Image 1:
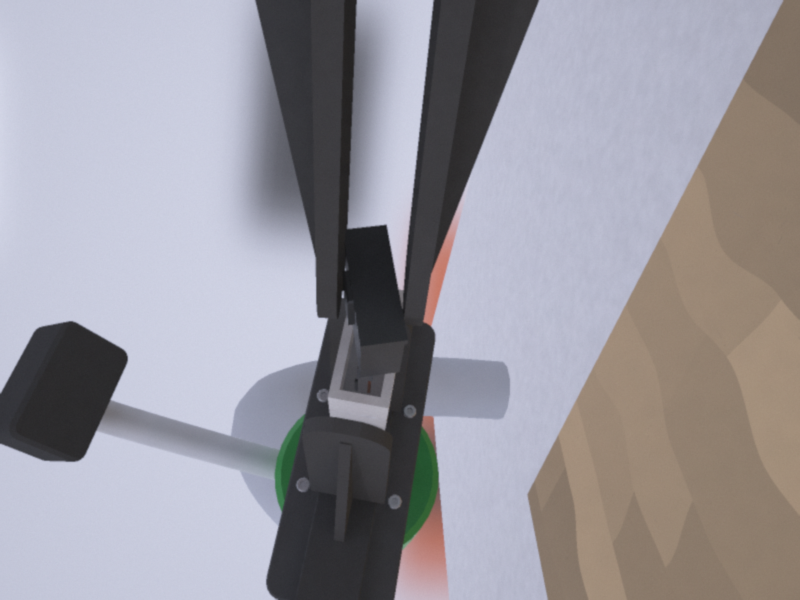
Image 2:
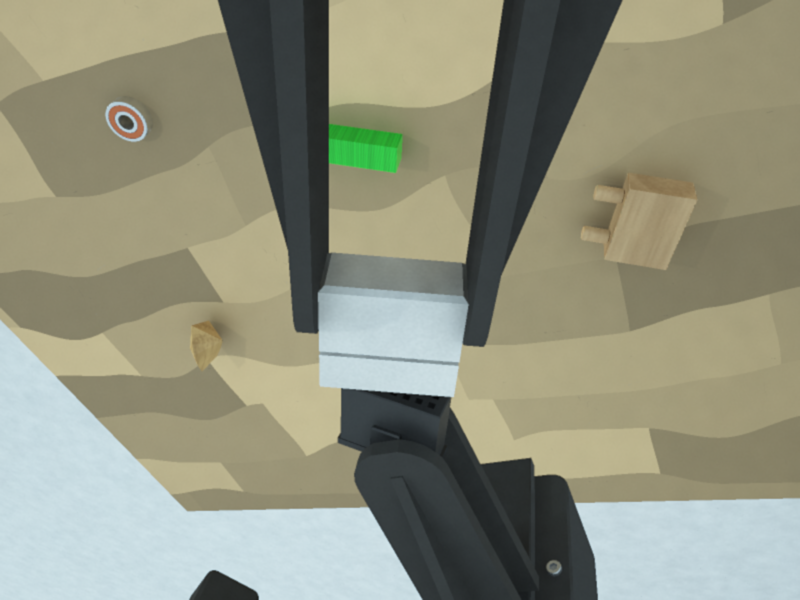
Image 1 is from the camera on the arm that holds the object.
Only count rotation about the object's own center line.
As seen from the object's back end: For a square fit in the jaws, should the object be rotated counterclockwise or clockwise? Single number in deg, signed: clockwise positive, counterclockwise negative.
12.9
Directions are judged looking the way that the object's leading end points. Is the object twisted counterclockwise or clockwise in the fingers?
Counterclockwise
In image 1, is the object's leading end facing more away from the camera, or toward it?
Away
